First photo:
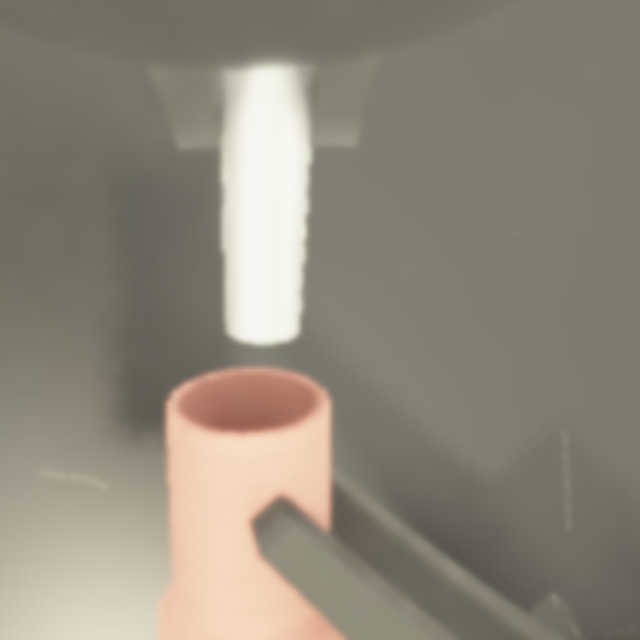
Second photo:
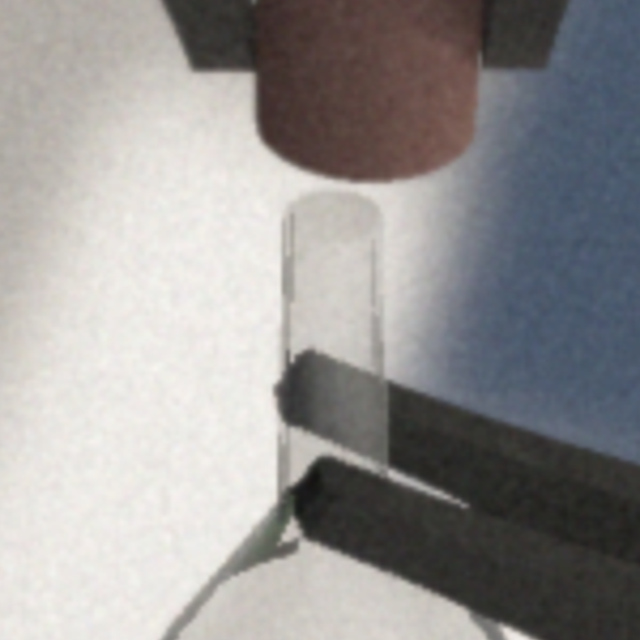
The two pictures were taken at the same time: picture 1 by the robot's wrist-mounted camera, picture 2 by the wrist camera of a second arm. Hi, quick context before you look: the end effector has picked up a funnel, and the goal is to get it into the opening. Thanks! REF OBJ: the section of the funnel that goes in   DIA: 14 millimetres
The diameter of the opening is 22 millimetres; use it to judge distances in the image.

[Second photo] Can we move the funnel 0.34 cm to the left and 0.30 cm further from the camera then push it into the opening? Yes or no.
No. That move goes the wrong way. Shift the funnel 0.34 cm to the right and 0.30 cm further from the camera. Then slide it straight in.
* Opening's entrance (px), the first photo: x=248, y=400
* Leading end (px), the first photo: x=262, y=328
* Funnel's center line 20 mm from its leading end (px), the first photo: x=264, y=205
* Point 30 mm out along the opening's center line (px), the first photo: x=243, y=213
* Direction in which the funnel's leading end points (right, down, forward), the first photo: [-0.03, 0.97, 0.23]
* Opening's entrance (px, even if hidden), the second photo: x=365, y=125
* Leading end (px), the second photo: x=331, y=214
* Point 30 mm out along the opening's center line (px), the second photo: x=356, y=336
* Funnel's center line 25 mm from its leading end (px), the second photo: x=332, y=389
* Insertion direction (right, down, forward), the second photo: [0.05, -0.88, -0.47]
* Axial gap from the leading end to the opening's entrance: 1.03 cm
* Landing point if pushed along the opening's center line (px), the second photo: x=334, y=137
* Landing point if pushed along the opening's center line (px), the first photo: x=263, y=389

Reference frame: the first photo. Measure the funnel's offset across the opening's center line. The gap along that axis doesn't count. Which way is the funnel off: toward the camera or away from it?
Away from the camera, 3.8 mm.

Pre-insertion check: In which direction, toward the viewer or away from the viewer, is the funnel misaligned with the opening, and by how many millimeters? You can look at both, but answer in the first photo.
Away from the viewer, 3.8 mm
